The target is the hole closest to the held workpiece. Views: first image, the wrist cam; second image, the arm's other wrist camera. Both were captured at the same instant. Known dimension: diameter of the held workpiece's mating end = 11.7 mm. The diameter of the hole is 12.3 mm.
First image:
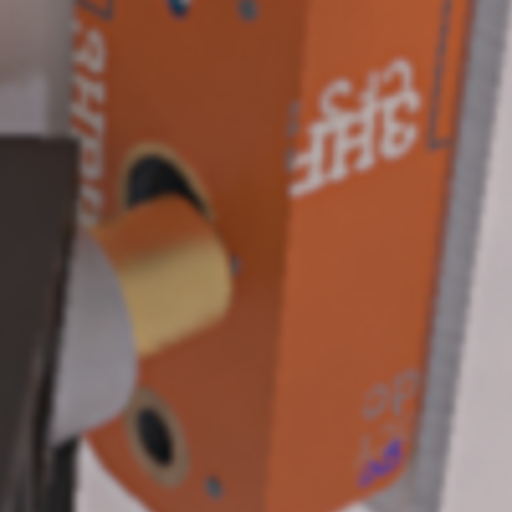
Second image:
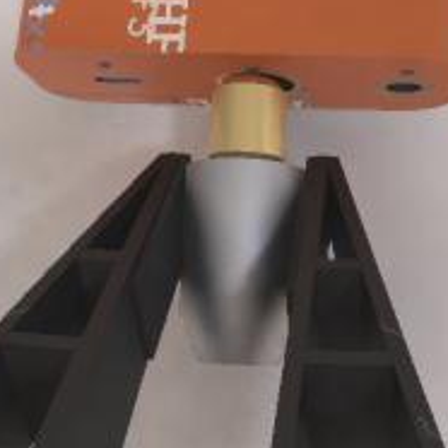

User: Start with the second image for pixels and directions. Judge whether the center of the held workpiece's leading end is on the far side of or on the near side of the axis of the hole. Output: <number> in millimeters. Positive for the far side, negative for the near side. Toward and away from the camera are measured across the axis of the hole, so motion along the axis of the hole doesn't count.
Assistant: -7.0
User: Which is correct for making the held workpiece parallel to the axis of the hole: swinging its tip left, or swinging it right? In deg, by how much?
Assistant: 0.0°
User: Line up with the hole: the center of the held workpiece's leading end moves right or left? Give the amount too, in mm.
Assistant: 1.3 mm right
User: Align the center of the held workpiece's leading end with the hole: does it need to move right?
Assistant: yes
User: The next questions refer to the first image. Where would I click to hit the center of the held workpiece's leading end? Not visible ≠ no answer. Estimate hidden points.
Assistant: (200,256)
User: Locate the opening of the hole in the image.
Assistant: (166,219)
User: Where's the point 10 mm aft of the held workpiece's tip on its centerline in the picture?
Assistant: (106,294)
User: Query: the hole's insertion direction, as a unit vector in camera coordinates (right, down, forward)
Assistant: [0.75, -0.23, 0.62]
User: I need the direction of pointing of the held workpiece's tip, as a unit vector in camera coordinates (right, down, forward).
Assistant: [0.75, -0.23, 0.62]
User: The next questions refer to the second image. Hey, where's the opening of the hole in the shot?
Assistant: (258,84)
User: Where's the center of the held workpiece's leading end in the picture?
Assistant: (250,83)
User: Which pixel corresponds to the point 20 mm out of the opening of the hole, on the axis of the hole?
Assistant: (252,204)
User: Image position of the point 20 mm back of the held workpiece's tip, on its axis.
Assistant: (244,209)
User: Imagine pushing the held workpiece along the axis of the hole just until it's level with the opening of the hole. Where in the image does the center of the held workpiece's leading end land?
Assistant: (251,71)
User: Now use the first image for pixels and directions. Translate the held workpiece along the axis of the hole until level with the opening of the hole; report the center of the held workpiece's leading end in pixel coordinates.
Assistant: (218,249)
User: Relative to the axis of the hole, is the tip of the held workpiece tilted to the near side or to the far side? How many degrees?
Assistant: 0.0°
